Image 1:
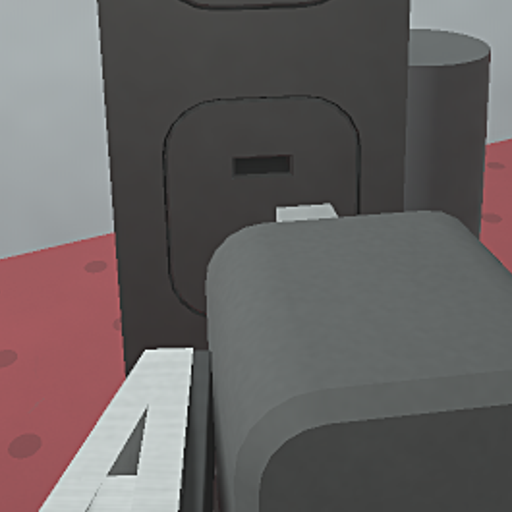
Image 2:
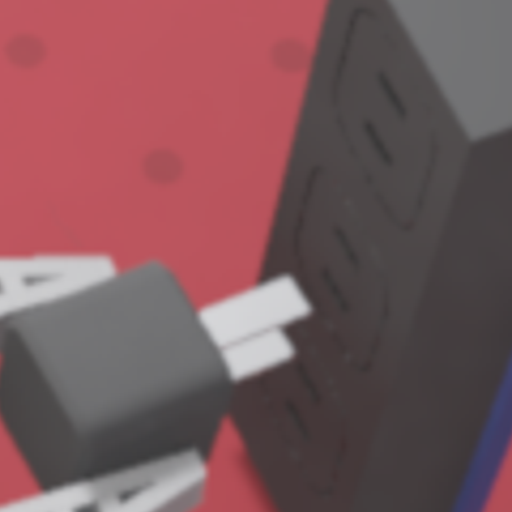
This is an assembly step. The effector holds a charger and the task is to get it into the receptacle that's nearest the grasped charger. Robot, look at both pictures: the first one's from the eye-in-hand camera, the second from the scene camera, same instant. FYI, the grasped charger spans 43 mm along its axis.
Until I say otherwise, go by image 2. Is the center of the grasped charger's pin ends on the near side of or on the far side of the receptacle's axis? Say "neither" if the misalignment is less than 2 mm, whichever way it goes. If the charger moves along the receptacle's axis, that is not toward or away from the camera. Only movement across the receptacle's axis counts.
neither
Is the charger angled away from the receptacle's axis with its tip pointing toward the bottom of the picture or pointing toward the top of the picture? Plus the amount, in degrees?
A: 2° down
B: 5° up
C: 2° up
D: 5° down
C
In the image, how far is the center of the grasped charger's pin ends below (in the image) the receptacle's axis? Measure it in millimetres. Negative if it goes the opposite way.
4.1
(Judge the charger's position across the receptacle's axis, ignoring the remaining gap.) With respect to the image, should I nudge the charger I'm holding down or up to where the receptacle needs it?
up
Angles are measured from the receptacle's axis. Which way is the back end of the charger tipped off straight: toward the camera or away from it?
The back end is tipped toward the camera.
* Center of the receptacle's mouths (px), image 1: (263, 212)
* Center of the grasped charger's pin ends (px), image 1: (303, 261)
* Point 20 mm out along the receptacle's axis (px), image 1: (279, 302)
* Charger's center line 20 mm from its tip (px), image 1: (347, 364)
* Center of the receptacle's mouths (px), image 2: (340, 270)
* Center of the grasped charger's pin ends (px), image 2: (291, 317)
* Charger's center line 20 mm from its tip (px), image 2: (175, 364)
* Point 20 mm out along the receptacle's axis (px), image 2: (219, 314)
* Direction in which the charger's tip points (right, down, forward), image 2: [0.90, -0.34, 0.27]
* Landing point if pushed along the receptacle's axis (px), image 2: (350, 296)
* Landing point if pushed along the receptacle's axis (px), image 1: (293, 221)
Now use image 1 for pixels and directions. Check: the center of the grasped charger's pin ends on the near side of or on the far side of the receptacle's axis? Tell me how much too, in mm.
2.2 mm to the far side
